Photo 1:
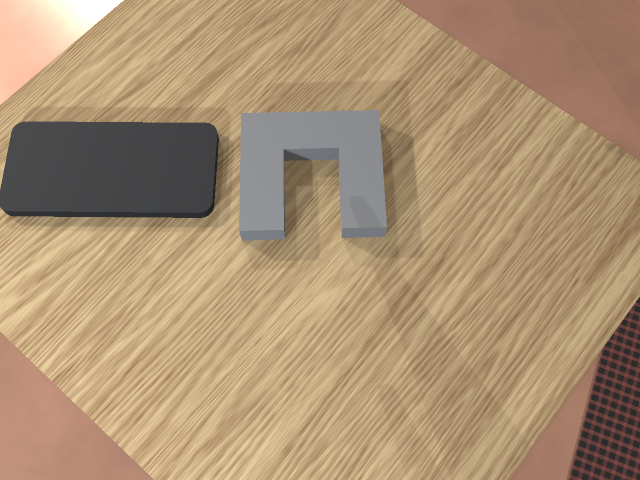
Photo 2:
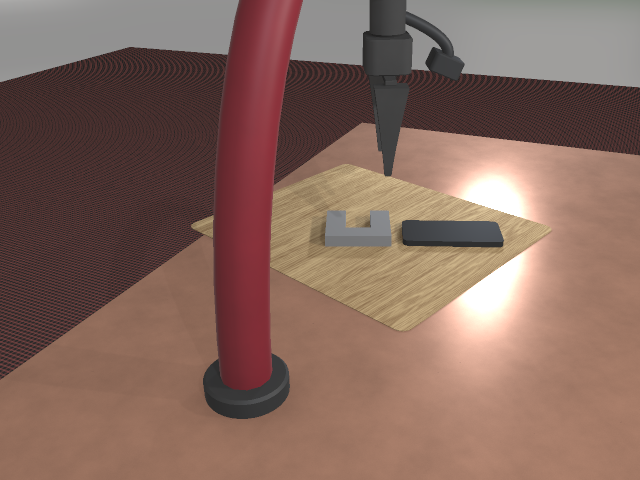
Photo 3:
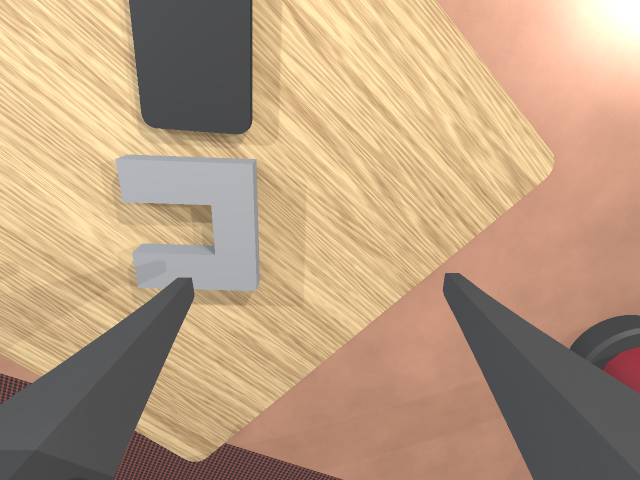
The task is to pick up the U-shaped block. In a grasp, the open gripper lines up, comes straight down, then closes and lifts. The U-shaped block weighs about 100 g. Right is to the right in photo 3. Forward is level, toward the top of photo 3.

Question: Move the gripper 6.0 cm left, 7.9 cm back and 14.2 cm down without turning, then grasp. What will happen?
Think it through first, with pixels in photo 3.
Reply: Open fingertips: (186, 282) and (299, 281)
Their height above the table: 0.7 cm
Way in: a finger hits the U-shaped block at (177, 285).
Answer: A finger hits the U-shaped block on the way in.

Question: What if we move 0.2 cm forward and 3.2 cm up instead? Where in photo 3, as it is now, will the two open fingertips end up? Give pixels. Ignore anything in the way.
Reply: (157, 338) and (481, 332)

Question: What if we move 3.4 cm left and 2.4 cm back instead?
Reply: (112, 341) and (346, 337)

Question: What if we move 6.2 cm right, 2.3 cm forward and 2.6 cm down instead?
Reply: (359, 203) and (583, 199)

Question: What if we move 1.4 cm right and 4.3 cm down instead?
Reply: (251, 238) and (442, 235)
